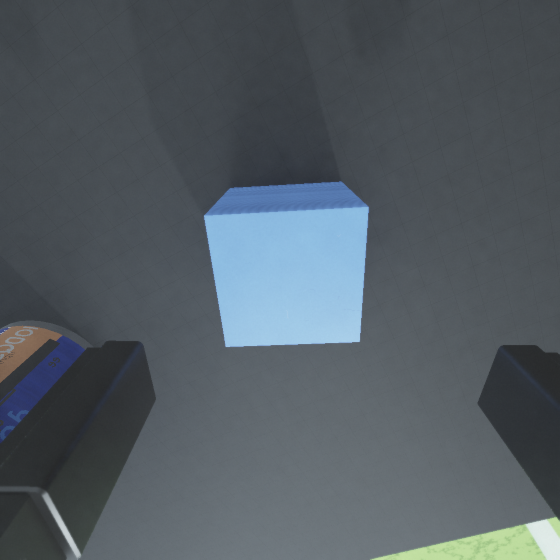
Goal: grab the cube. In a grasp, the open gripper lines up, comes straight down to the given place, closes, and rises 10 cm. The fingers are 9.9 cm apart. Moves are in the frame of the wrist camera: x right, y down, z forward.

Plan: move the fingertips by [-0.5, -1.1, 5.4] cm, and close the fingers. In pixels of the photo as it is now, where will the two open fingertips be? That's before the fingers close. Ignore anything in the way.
[187, 315] and [398, 317]

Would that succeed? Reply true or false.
false
